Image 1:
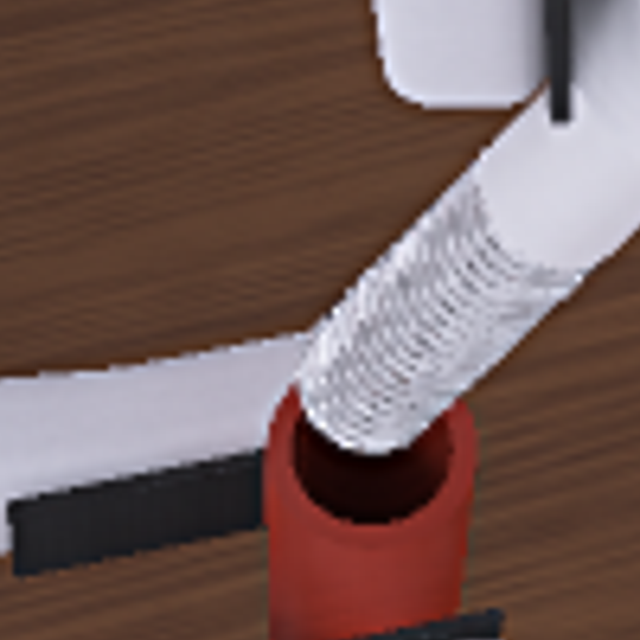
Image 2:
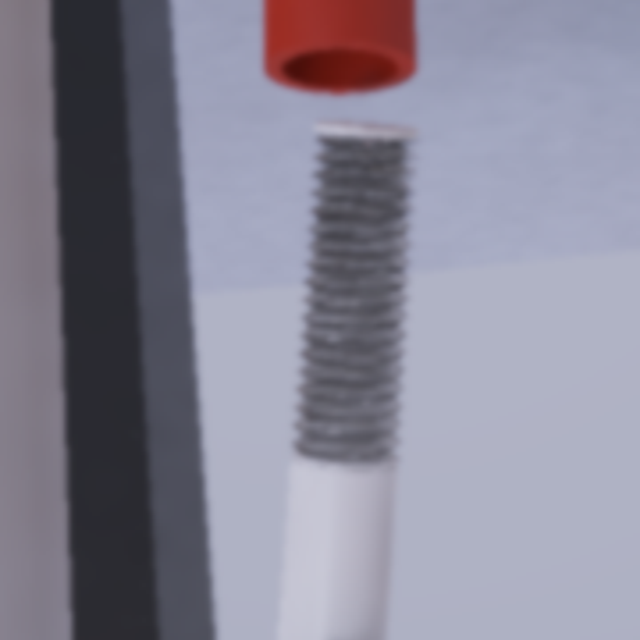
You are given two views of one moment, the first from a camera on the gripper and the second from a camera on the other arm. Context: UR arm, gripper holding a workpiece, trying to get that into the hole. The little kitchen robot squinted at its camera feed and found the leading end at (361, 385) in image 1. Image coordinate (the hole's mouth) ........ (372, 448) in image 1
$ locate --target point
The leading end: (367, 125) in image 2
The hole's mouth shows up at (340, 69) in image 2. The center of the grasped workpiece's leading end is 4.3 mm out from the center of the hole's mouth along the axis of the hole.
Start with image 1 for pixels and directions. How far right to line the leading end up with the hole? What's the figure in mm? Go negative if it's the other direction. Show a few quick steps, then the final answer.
Leading end at (361, 385), hole at (372, 448)
Gap along the axis ≈ 4.3 mm
Pushed straight in, it lands at (360, 416)
Its miss has a component of 13.2 px left
Scale that way ≈ 18.57 px/mm
Offset = 13.2 / 18.57 = 0.7 mm
=> +0.7
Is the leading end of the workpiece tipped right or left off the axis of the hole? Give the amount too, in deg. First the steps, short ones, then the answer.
Leading end at (361, 385)
30 mm back along its center line: (609, 141)
If it were straight, that would be at (372, 133)
The difference has a component of 238.2 px right
At about 21.56 px/mm, that's 238.2 / 21.56 = 11.0 mm
Its rear end leans asin(11.0 / 30) = 22° that way, so its leading end points left
=> 22° left
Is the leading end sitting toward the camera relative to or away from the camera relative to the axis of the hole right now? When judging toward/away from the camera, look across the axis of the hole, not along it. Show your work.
Image 1: leading end at (361, 385), hole at (372, 448)
Image 2: leading end at (367, 125), hole at (340, 69)
Let g be the gap along the axis, d the offset away from image 1's camera, and s the offset to the right in image 1
s ≈ -0.7 mm
In image 1 it looks 3.3 mm out along the axis: 0.37 g + 0.93 d = 3.3
In image 2 it looks 4.0 mm out along the axis: 0.94 g + 0.1 d + 0.33 s = 4.0
Solving: g = 4.3 mm, d = 1.8 mm
=> Away
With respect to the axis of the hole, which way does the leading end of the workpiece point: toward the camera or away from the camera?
Toward
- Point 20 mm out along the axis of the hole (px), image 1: (380, 297)
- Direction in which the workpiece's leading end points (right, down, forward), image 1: [-0.44, 0.48, 0.76]
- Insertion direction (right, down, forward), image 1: [-0.08, 0.49, 0.87]
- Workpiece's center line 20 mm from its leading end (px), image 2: (348, 403)
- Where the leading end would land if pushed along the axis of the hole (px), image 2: (366, 68)
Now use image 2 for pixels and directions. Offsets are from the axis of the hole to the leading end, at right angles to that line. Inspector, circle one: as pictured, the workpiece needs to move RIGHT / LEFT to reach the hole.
Left
